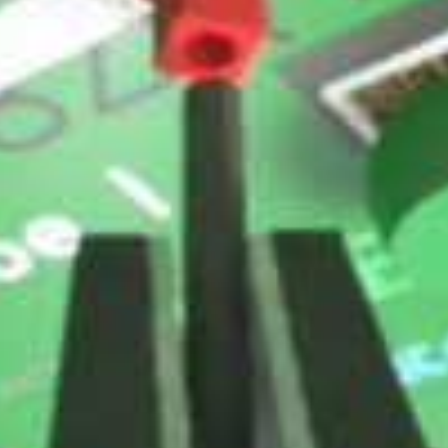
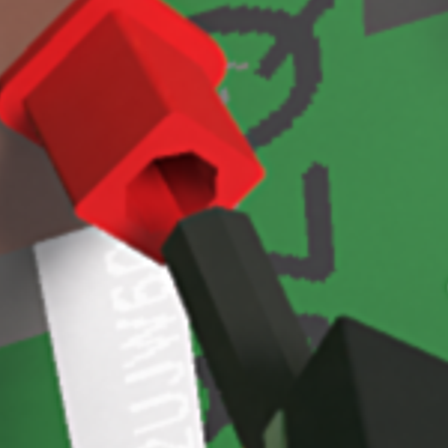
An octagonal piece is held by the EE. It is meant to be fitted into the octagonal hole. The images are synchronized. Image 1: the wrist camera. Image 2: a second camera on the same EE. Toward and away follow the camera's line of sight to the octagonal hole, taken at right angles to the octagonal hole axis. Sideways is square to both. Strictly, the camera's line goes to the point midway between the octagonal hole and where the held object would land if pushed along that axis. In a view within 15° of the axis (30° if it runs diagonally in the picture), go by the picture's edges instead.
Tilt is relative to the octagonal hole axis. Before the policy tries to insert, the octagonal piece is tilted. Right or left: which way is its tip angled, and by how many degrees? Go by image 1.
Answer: Right, 1.5 degrees
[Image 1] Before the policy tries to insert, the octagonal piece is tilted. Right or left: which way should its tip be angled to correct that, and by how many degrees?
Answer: Left, 1.5 degrees
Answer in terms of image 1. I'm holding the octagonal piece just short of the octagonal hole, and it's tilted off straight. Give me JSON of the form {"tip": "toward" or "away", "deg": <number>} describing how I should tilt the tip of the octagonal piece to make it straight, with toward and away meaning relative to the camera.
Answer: {"tip": "toward", "deg": 3.5}
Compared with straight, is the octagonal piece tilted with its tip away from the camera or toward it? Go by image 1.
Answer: It's tilted with its tip away from the camera.
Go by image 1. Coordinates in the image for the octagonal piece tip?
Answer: [211, 96]
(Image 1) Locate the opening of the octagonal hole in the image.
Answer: [208, 52]
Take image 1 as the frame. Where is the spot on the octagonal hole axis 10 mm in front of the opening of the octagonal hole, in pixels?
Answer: [211, 118]
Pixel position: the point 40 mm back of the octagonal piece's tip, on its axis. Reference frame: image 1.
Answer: [217, 400]
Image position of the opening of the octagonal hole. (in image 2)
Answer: [171, 192]
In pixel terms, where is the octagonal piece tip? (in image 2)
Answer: [208, 244]
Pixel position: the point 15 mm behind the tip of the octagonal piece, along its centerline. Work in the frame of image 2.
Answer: [271, 387]
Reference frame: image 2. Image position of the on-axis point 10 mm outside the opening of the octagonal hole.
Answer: [218, 278]
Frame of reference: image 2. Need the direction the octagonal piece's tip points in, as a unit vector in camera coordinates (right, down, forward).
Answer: [-0.29, -0.61, 0.73]
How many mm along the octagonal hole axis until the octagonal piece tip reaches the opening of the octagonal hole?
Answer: 6 mm
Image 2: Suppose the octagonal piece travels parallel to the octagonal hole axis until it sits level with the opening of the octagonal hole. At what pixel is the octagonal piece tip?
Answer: [179, 191]
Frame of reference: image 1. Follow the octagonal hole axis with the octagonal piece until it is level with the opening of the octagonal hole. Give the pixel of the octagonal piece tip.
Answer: [209, 55]
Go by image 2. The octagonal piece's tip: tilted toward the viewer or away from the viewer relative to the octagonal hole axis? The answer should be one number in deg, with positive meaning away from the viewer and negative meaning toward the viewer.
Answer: 1.5
